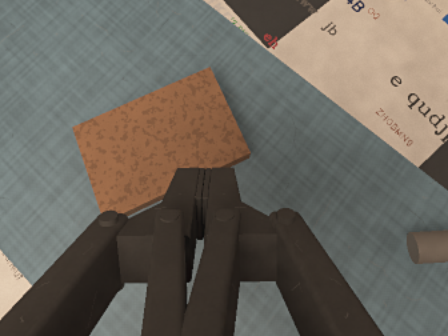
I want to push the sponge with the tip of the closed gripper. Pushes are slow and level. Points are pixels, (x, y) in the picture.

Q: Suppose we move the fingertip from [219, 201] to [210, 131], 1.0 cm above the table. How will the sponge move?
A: It slides, and turns counterclockwise by about 30° (seen from above).
